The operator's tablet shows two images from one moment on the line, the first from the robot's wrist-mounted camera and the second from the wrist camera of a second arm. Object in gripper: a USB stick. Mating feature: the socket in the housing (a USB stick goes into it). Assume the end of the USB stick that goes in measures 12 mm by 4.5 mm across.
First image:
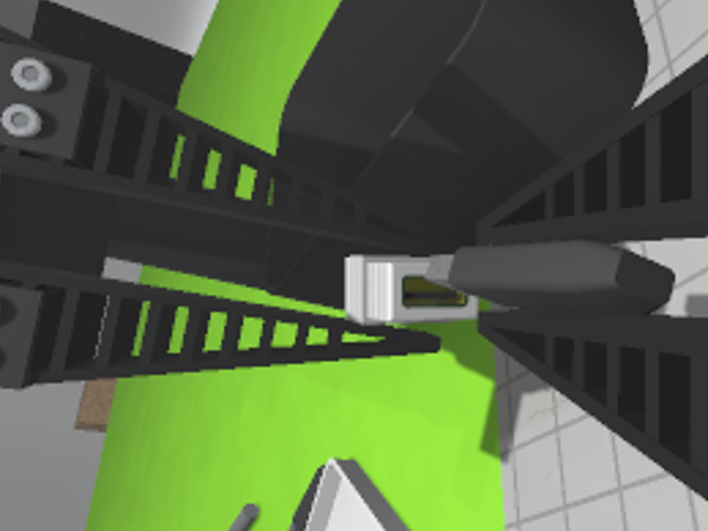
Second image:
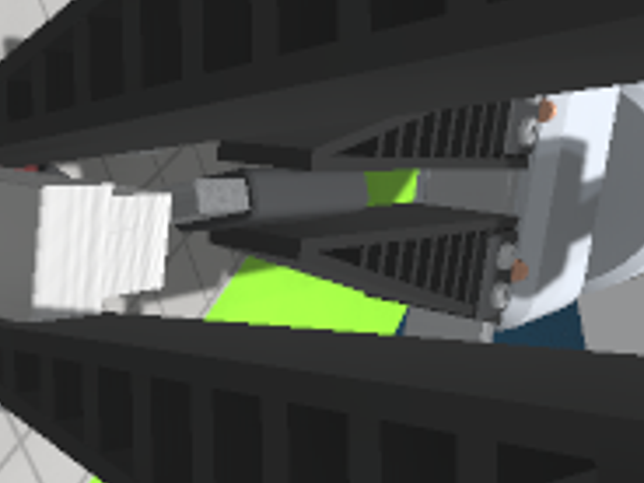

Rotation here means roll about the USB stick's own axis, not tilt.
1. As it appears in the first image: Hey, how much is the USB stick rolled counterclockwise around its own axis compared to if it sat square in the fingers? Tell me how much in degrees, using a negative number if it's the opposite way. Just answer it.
-18.1

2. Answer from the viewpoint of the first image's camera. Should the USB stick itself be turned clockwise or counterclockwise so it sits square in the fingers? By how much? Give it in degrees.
18.1° counterclockwise

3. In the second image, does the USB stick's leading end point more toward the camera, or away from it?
Toward
